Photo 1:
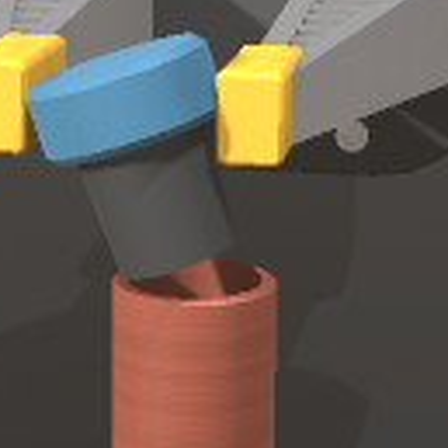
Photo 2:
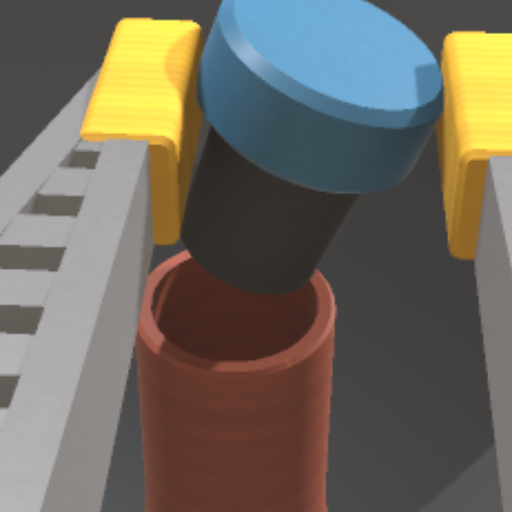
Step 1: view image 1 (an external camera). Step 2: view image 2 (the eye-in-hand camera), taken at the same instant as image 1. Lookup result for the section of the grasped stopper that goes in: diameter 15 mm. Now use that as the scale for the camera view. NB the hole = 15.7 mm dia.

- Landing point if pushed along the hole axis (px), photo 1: [179, 288]
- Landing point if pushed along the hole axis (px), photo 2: [248, 272]
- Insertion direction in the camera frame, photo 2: [-0.02, 0.84, 0.55]
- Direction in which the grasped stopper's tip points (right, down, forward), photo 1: [0.30, 0.93, 0.21]
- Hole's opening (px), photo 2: [235, 302]
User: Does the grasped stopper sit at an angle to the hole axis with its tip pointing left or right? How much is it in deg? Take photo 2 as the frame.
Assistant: 19 degrees left
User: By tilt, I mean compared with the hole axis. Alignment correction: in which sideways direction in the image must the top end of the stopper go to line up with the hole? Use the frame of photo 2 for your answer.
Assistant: Left
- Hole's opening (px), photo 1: [194, 279]
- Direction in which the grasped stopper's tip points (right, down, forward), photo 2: [-0.34, 0.78, 0.53]
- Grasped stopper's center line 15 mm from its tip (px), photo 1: [137, 132]
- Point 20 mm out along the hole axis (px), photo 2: [234, 122]
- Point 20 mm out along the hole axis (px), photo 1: [196, 109]
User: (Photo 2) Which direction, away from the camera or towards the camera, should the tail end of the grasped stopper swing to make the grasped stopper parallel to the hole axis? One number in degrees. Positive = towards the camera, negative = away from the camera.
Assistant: -1
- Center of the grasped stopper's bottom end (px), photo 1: [180, 256]
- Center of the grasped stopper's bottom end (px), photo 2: [248, 242]
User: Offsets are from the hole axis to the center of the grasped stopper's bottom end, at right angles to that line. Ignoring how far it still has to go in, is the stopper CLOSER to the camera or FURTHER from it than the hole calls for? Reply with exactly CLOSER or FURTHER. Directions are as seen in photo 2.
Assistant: FURTHER
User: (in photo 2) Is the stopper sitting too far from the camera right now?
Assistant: Yes
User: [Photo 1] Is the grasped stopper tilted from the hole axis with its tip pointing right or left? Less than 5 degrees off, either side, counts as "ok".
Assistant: Right
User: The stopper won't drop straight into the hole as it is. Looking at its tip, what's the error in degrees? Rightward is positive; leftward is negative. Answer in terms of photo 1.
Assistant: +19°
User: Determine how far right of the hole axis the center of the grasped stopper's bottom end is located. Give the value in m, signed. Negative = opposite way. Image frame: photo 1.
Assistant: -0.0017
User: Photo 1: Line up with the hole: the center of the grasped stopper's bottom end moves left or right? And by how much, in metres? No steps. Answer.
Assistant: 0.0017 m right
